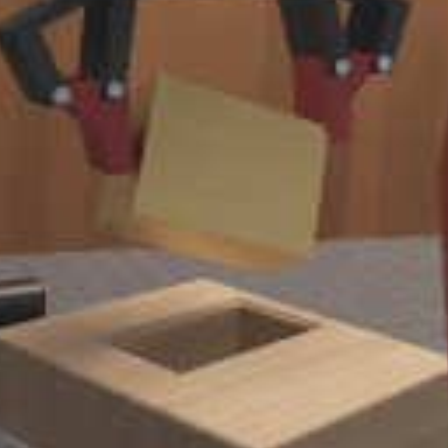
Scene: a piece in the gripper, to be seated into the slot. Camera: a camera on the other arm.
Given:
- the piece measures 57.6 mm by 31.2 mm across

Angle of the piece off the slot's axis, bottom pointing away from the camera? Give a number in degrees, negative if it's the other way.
-27
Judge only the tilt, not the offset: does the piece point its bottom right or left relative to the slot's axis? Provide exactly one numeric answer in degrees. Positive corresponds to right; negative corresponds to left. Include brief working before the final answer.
Bottom at (203, 245)
30 mm back along its center line: (218, 150)
If it were straight, that would be at (208, 145)
The difference has a component of 10.0 px right
At about 3.34 px/mm, that's 10.0 / 3.34 = 3.0 mm
Its top leans asin(3.0 / 30) = 6° that way, so its bottom points left
Answer: -6
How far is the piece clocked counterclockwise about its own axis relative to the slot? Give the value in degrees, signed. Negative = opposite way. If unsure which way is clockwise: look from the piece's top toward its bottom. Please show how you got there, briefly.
Across its bottom, its midline runs from (112, 222) to (286, 266)
Matched to the slot, that would run from (134, 217) to (263, 269)
So it's rolled about 23° clockwise
Answer: -23
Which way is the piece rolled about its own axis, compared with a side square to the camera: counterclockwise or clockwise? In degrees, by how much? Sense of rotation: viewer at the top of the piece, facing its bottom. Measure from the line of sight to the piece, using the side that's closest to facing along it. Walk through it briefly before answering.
Across its bottom, its midline runs from (112, 222) to (286, 266)
Square to the camera, that would run from (106, 230) to (298, 259)
So it's rolled about 23° counterclockwise
Answer: counterclockwise, 23°
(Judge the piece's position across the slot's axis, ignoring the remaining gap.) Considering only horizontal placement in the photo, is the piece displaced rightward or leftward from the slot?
It's displaced leftward.
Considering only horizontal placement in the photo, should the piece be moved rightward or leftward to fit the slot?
It should be moved rightward.
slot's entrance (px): (213, 331)
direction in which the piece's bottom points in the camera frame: [-0.13, 0.93, -0.34]
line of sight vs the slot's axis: 71°
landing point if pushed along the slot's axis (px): (198, 326)
